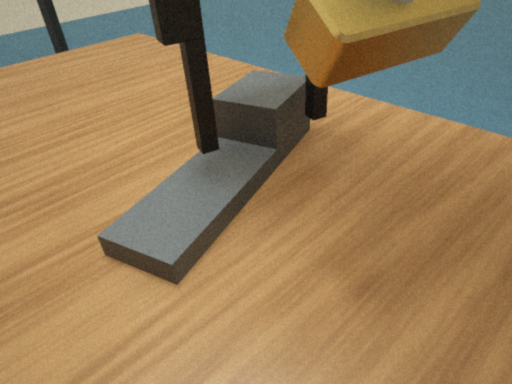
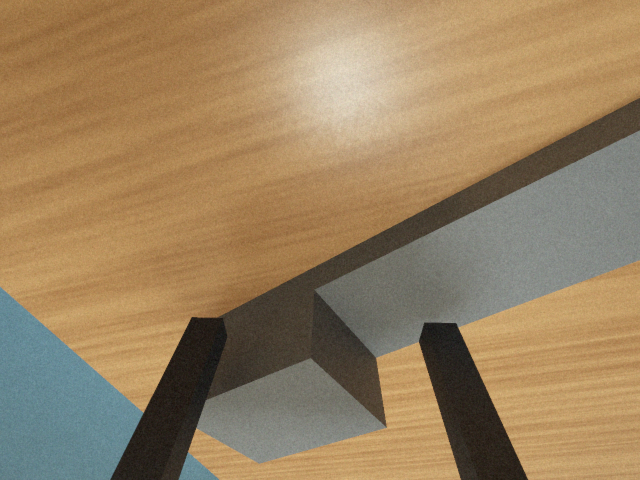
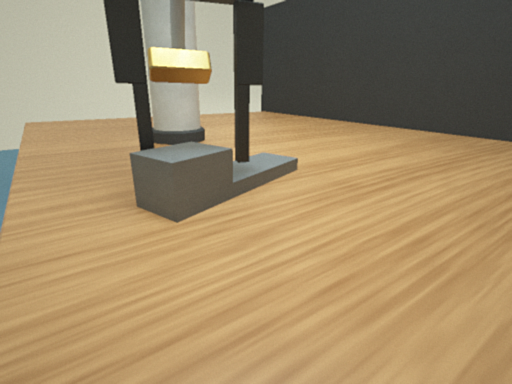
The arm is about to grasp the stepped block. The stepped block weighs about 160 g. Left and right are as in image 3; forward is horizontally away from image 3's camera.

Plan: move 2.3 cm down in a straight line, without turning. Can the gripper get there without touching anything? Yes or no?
No
